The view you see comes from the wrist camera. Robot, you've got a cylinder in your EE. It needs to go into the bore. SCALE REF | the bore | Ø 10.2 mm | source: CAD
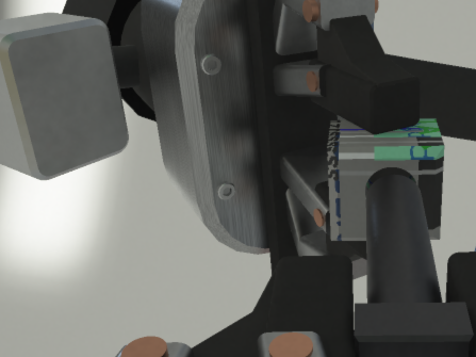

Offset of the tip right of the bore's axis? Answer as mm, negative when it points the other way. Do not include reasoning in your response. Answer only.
0.3
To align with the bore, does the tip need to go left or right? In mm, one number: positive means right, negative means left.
-0.3
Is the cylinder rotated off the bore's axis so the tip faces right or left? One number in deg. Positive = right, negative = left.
0.0
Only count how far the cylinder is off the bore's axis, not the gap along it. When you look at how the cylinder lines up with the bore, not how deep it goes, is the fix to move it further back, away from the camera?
Yes
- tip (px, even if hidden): [393, 198]
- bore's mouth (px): [391, 191]
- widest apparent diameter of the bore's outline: 53 px
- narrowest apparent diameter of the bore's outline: 47 px
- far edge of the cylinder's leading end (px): [395, 220]
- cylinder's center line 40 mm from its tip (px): [409, 348]
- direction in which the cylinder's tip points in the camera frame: [0.01, -0.43, 0.90]
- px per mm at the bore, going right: 5.2
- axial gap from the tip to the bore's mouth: 8.3 mm
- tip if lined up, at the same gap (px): [393, 211]
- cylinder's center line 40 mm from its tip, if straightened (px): [409, 348]
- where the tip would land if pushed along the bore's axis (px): [391, 179]
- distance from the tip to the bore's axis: 2.6 mm
